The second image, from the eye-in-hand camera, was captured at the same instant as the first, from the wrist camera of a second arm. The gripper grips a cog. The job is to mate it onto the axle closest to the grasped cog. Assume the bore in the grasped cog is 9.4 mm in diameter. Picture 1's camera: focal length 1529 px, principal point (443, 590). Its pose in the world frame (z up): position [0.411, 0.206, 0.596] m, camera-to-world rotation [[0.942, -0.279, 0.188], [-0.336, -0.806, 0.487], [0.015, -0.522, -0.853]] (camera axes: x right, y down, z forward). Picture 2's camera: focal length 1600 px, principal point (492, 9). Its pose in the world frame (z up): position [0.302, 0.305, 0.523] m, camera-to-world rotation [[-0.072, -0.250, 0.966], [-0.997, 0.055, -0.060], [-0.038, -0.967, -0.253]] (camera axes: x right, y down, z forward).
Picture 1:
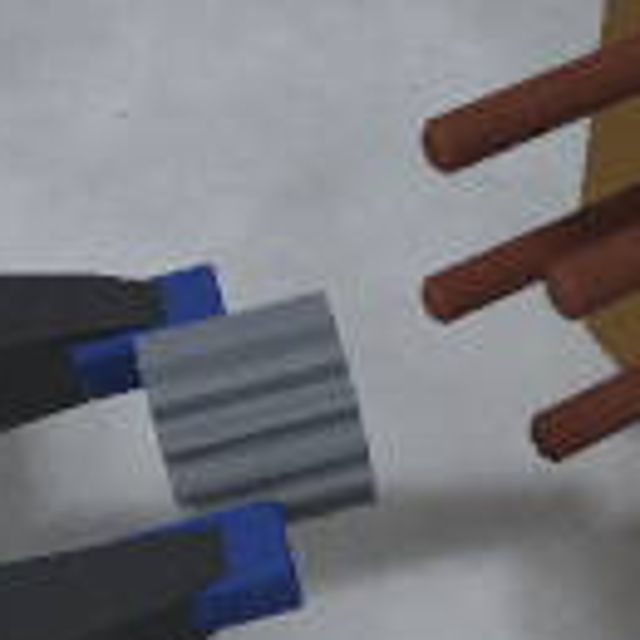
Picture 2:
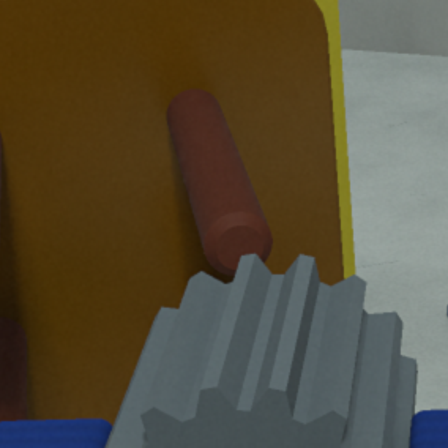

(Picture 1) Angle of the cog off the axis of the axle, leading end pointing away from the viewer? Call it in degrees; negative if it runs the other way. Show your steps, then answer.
If it were straight, the cog would be seen about 73° from end-on
It's seen about 86° from end-on
Its tail end leans 86 - 73 = 13° away from the viewer, so its leading end points toward the viewer
Answer: -13
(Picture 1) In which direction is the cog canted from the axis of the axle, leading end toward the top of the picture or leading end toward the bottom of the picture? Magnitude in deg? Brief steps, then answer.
Leading end at (349, 397)
20 mm back along its center line: (185, 440)
If it were straight, that would be at (199, 467)
The difference has a component of 31.2 px toward the top of the picture
At about 8.67 px/mm, that's 31.2 / 8.67 = 3.6 mm
Its tail end leans asin(3.6 / 20) = 10° that way, so its leading end points toward the bottom of the picture
Answer: down, 10°
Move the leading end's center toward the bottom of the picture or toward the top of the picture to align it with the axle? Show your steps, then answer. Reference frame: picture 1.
Leading end at (349, 397), axle at (556, 296)
Gap along the axis ≈ 29.4 mm
Pushed straight on, it lands at (555, 302)
Its miss has a component of 5.2 px toward the bottom of the picture
Scale that way ≈ 8.13 px/mm
Offset = 5.2 / 8.13 = 0.6 mm
Answer: up
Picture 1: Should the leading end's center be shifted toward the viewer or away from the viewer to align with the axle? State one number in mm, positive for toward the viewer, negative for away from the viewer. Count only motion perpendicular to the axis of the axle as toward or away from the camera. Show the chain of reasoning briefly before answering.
Picture 1: leading end at (349, 397), axle at (556, 296)
Picture 2: leading end at (280, 375), axle at (239, 247)
Let g be the gap along the axis, d the offset away from picture 1's camera, and s the offset downward in picture 1
s ≈ 0.6 mm
In picture 1 it looks 27.1 mm out along the axis: 0.91 g + 0.42 d = 27.1
In picture 2 it looks -0.3 mm across the axis (right is positive): -0.75 d + 0.66 s = -0.3
Solving: g = 29.4 mm, d = 0.9 mm
Answer: 0.9
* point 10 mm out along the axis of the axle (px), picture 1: (488, 327)
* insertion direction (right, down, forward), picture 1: [0.85, -0.44, 0.28]
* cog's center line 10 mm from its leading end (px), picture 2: (266, 436)
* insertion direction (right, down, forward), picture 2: [-0.28, -0.23, 0.93]
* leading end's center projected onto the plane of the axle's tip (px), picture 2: (240, 257)
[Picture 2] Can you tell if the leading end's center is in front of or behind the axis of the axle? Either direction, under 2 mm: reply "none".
none
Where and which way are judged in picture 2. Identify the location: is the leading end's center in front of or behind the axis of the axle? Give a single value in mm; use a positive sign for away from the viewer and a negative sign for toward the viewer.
1.1
